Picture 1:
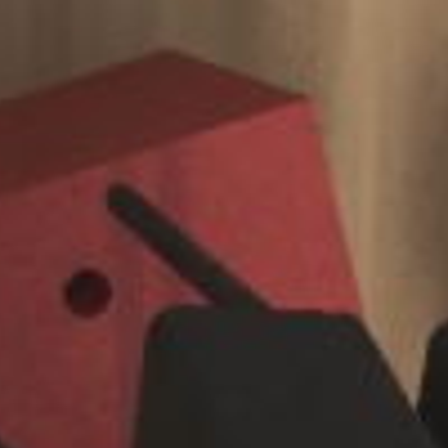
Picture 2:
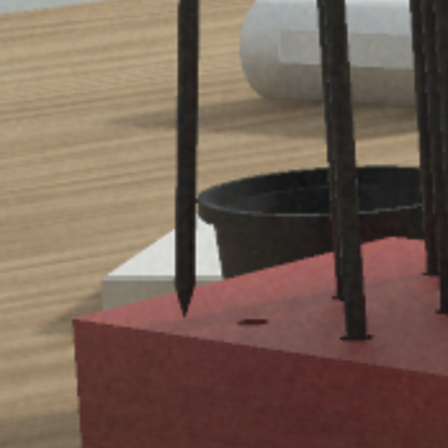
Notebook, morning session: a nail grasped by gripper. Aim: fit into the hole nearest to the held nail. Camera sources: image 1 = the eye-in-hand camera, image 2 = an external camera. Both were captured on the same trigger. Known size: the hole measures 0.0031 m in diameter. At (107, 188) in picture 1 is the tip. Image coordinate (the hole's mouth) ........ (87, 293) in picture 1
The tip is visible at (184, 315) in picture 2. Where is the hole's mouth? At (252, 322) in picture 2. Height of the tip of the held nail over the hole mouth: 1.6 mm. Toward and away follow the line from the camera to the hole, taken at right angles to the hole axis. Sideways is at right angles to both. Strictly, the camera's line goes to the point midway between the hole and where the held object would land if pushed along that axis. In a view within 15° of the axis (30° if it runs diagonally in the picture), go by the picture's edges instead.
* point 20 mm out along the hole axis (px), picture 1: (229, 387)
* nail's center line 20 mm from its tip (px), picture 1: (208, 277)
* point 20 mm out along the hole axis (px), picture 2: (238, 113)
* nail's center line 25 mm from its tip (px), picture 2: (188, 56)
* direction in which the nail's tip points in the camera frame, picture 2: [0.00, 0.98, 0.18]
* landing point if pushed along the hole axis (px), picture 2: (185, 332)
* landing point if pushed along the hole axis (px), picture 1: (97, 182)
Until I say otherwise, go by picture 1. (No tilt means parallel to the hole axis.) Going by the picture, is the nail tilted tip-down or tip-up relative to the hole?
tip-up
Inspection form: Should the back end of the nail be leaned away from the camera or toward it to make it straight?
The back end should be leaned 5° away from the camera.
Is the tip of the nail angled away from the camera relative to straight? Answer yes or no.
yes
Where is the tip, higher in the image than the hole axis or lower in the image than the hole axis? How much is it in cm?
higher, 0.6 cm
